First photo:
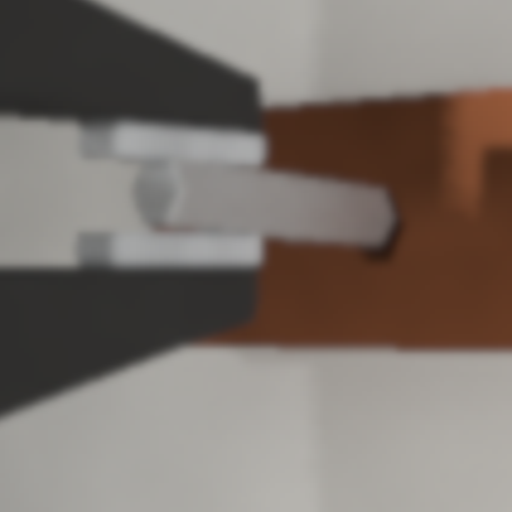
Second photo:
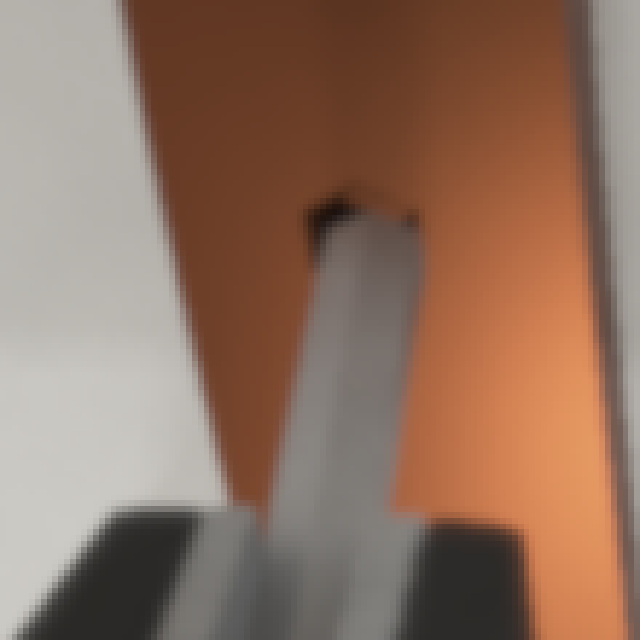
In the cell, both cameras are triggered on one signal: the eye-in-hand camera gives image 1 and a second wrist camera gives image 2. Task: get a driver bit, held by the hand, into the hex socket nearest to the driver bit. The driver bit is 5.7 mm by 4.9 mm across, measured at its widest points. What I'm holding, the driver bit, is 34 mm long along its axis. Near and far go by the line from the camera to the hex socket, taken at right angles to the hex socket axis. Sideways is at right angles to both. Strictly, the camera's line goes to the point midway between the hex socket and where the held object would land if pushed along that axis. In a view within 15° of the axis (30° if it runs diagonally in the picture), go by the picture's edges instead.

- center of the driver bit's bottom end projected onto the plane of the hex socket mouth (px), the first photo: (375, 217)
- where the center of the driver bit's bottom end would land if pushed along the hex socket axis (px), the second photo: (380, 239)
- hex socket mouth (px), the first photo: (376, 227)
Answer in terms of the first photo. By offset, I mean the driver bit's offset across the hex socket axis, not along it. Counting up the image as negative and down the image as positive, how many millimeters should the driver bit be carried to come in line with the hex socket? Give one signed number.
+0.9 mm
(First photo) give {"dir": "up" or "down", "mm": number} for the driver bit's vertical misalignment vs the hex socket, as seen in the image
{"dir": "up", "mm": 0.9}
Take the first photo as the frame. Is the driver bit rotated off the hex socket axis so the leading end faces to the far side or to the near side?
far side
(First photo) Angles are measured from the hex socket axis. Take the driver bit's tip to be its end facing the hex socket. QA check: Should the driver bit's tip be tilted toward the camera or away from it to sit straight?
The tip should be tilted 11° toward the camera.
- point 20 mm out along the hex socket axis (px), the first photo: (228, 223)
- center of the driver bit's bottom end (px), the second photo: (378, 245)
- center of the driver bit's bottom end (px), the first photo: (371, 217)
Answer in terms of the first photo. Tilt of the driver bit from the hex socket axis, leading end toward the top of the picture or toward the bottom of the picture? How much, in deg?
2° down
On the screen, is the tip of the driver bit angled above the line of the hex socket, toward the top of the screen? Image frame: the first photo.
No
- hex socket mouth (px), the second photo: (364, 240)
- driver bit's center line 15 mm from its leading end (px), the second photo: (338, 466)
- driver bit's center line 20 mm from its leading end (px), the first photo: (255, 203)
